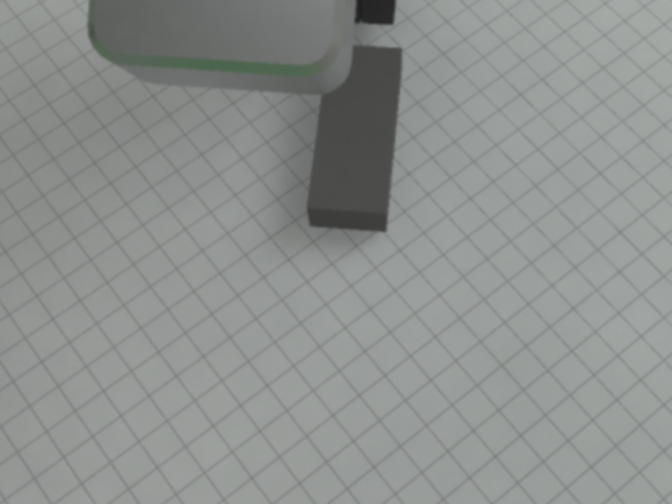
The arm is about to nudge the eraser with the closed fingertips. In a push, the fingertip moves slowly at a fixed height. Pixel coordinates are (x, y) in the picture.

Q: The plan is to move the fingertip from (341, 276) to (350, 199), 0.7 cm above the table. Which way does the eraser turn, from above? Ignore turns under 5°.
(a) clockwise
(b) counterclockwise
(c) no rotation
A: c

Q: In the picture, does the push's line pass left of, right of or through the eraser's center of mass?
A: Through it

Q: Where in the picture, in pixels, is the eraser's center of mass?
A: (356, 135)

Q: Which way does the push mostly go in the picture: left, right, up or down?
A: up
